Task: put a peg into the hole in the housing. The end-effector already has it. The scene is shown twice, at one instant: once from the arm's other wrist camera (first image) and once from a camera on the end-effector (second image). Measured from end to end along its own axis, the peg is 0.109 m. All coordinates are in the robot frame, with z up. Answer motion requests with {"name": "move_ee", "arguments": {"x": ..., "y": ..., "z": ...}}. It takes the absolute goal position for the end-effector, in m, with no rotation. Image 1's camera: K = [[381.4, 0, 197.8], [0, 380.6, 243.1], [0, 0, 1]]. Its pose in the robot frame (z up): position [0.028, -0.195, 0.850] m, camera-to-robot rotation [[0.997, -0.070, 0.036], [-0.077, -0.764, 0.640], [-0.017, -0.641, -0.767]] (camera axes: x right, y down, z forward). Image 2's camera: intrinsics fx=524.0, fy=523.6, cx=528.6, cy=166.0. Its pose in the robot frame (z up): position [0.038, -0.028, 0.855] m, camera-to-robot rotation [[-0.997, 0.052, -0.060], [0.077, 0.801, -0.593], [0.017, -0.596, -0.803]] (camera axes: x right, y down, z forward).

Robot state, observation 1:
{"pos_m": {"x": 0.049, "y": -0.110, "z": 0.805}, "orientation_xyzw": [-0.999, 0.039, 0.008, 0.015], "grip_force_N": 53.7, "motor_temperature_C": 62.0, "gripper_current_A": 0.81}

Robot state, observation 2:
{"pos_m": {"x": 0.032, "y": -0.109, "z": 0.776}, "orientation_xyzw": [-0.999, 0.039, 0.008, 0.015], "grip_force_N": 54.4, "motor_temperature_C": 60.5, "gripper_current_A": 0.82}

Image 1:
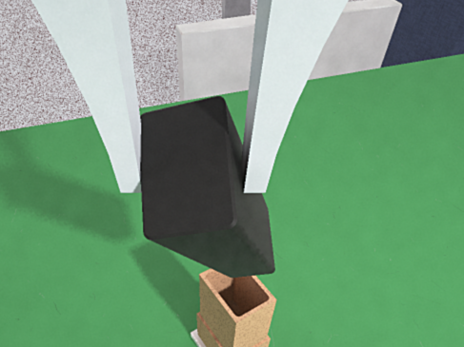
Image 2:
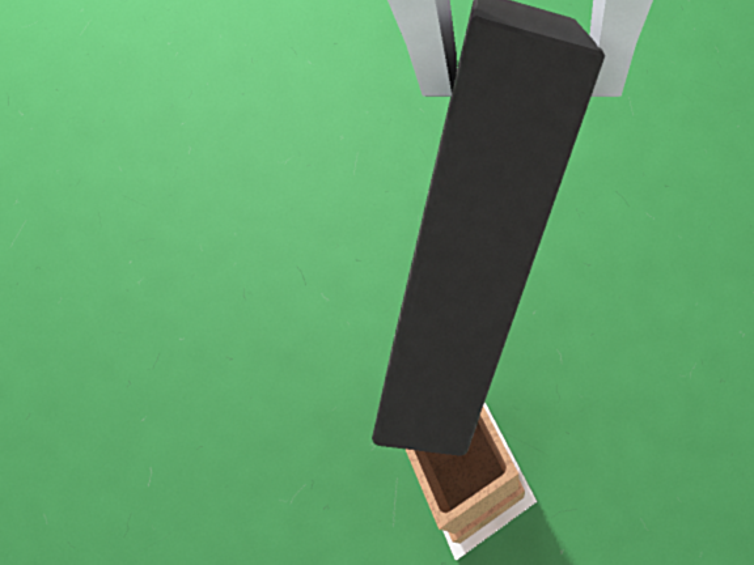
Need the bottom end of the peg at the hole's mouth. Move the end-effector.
{"name": "move_ee", "arguments": {"x": 0.030, "y": -0.105, "z": 0.727}}
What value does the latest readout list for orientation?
[-0.999, 0.039, 0.008, 0.015]
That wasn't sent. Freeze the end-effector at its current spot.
{"name": "move_ee", "arguments": {"x": 0.032, "y": -0.109, "z": 0.776}}
